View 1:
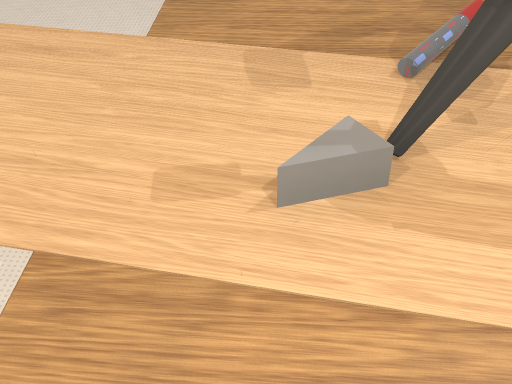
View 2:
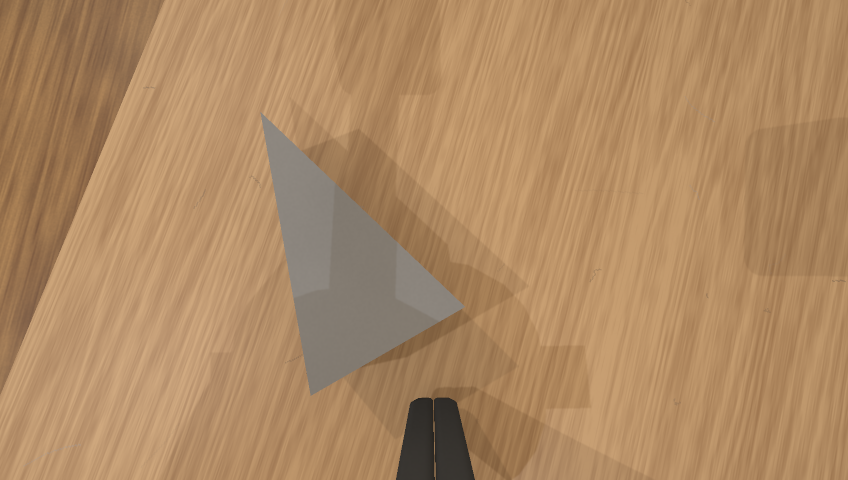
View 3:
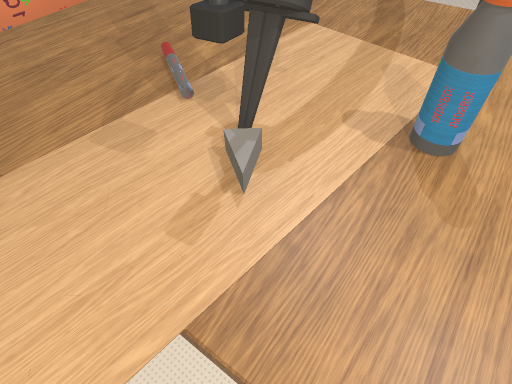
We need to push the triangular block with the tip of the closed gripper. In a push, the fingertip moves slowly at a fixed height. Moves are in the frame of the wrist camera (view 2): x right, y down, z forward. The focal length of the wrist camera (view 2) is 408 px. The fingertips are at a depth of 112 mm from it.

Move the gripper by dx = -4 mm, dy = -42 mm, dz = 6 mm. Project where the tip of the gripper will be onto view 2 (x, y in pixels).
[418, 253]

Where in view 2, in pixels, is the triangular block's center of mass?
[354, 270]

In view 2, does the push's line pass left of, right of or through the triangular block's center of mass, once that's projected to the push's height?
Right of it

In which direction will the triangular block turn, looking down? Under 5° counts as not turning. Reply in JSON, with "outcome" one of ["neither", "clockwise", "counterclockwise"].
{"outcome": "counterclockwise"}

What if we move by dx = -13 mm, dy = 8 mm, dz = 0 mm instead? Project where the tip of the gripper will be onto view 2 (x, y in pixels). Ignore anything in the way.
[385, 435]

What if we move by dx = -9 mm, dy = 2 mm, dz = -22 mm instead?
[395, 458]

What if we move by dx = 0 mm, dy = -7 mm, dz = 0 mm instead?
[433, 383]

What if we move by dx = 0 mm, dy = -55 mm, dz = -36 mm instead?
[438, 189]

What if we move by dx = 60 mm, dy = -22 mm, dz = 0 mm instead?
[652, 328]
